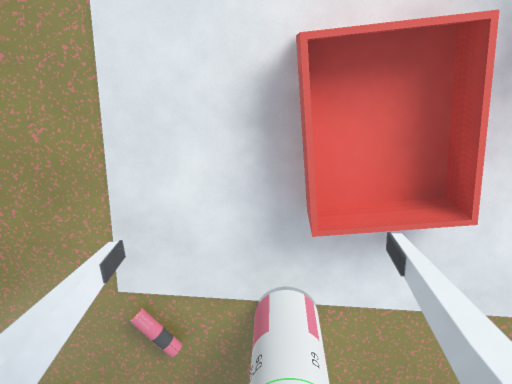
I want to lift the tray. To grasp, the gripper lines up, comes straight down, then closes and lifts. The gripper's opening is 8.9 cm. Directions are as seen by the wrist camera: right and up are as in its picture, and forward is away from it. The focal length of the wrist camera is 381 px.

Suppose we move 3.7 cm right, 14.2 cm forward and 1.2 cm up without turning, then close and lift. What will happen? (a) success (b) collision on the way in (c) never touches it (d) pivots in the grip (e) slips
a

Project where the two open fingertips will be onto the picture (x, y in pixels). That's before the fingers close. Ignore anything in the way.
[244, 203] and [370, 198]
